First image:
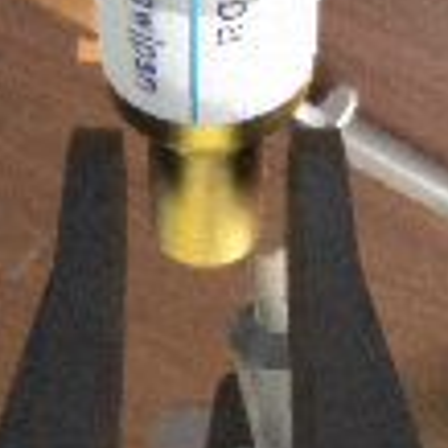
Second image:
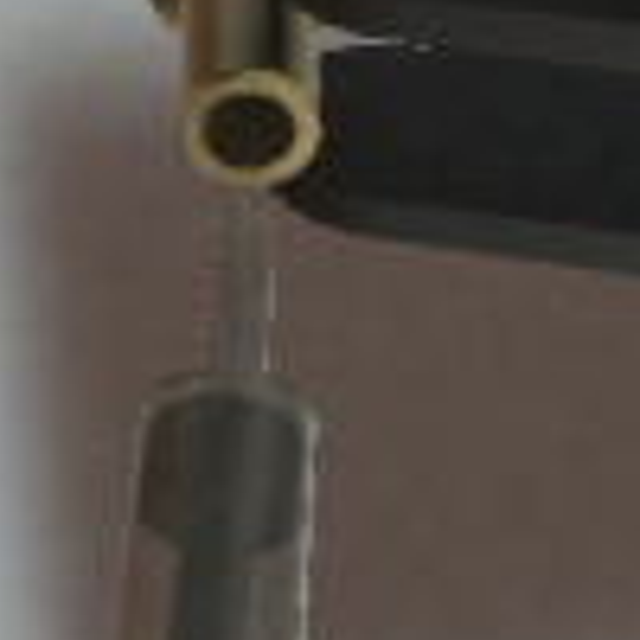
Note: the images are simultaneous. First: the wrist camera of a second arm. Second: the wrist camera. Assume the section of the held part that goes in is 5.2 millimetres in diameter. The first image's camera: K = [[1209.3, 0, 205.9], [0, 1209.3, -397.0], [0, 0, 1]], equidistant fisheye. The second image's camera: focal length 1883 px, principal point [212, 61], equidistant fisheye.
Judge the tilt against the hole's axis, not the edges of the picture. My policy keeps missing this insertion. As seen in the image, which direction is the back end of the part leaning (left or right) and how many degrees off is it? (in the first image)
Right, 6 degrees
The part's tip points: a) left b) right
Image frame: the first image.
a
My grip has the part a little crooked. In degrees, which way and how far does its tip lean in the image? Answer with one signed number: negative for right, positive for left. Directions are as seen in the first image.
6°
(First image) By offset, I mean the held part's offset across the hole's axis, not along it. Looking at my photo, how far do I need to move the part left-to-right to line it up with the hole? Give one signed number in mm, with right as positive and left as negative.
-6 mm
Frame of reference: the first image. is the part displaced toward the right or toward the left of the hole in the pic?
toward the right
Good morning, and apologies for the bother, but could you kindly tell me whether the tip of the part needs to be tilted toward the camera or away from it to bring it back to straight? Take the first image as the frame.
Away
